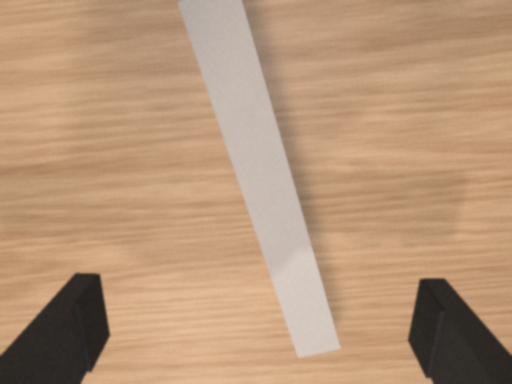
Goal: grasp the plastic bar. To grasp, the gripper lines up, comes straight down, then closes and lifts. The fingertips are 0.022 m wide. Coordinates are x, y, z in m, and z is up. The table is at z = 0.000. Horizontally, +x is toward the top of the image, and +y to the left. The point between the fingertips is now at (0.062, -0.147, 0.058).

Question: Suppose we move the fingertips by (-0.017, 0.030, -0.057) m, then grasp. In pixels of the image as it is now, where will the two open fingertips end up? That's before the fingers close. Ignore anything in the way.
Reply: (94, 253) and (294, 256)

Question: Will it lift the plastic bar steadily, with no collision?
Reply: No.

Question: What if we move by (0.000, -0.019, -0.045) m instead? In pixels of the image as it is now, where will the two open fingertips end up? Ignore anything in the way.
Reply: (195, 233) and (419, 236)
